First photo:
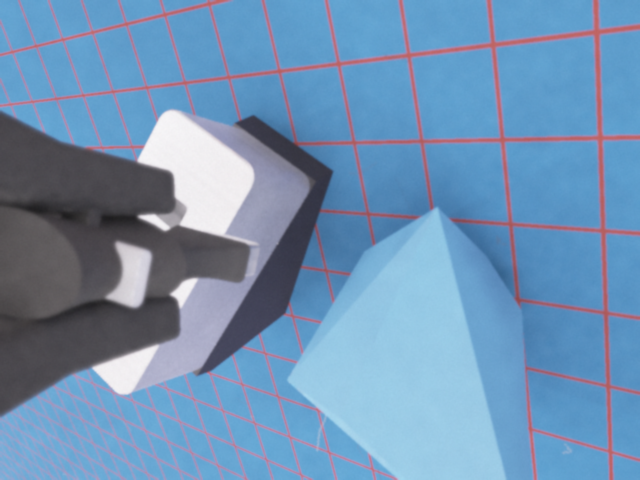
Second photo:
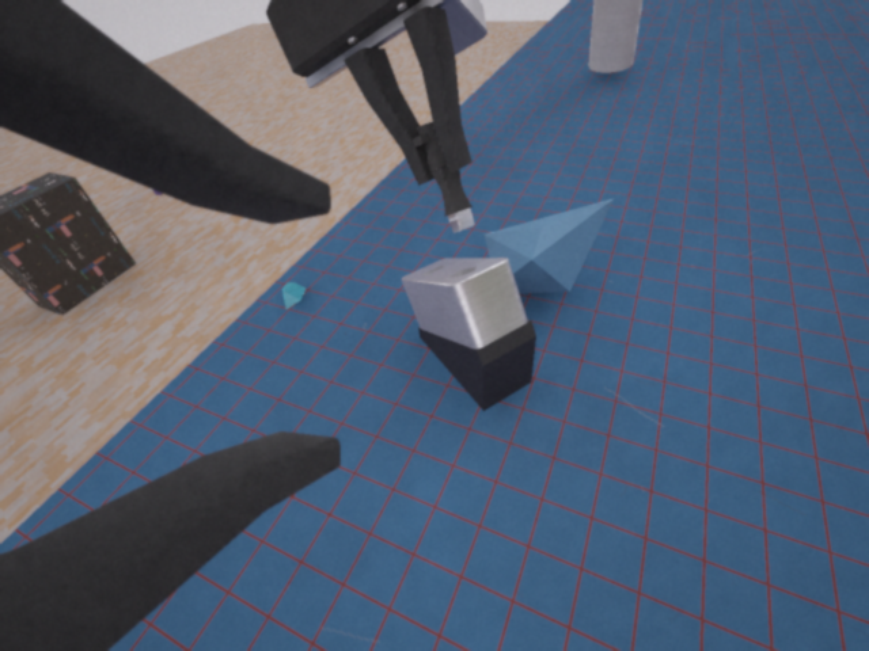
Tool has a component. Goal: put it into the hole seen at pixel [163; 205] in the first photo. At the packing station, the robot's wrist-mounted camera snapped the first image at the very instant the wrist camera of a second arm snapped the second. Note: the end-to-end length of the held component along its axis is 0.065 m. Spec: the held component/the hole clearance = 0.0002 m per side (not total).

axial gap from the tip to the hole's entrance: 14.8 mm
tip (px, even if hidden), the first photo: [231, 252]
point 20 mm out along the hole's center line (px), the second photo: [422, 239]
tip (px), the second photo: [464, 228]
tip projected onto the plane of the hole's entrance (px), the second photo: [471, 250]
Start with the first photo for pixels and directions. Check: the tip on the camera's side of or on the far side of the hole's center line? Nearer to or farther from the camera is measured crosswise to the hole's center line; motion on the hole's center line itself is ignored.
camera's side
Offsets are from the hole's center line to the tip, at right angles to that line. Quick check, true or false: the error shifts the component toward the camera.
True
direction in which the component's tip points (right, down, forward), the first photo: [0.34, -0.02, 0.94]
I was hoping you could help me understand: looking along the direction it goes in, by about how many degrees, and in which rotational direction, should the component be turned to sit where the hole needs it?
21° clockwise
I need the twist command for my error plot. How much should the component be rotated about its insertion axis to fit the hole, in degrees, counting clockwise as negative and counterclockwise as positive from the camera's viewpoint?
-21°
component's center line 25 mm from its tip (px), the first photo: [172, 255]
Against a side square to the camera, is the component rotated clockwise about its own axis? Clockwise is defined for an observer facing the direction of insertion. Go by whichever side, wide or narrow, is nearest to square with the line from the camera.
yes
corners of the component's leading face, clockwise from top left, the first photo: [208, 230], [260, 244], [254, 274], [202, 260]
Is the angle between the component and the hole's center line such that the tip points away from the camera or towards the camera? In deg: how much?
4 degrees away
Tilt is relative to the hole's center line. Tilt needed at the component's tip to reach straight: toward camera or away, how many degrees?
Toward, 4°
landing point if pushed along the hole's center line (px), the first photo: [261, 250]
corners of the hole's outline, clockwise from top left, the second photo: [420, 275], [441, 265], [447, 265], [425, 275]
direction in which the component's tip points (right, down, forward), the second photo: [0.32, 0.92, 0.23]
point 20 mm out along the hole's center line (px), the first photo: [113, 201]
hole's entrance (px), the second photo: [433, 270]
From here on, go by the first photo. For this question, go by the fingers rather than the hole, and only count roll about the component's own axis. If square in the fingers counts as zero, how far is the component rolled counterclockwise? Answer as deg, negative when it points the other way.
-16
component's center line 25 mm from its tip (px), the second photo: [452, 190]
